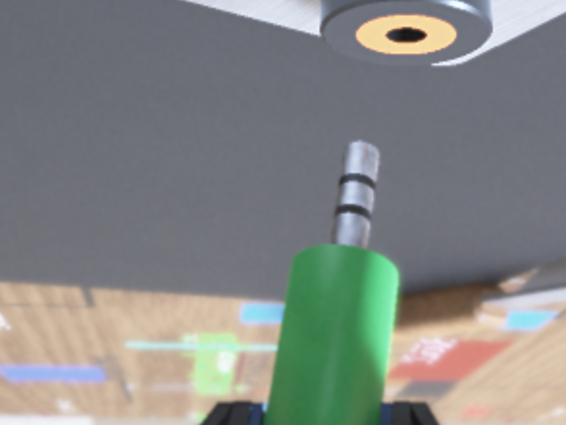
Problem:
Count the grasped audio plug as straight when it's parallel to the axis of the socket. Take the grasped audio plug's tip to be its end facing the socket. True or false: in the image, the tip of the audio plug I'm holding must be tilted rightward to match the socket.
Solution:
False
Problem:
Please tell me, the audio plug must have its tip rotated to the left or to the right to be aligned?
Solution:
To the left.
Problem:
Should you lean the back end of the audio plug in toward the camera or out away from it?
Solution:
away
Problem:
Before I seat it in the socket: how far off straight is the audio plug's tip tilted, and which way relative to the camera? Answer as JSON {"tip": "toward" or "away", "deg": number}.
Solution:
{"tip": "away", "deg": 17}
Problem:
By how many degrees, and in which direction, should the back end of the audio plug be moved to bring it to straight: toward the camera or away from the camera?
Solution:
17°, away from the camera
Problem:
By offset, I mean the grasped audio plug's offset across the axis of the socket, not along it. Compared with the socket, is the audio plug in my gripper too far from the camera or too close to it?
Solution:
It's too far from the camera.
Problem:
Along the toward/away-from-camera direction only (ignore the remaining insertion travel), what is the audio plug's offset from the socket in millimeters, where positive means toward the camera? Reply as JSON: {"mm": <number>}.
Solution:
{"mm": -3.1}
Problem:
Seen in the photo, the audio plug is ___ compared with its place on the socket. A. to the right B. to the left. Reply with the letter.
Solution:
B
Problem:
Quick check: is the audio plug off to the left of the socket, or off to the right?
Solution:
It's off to the left.
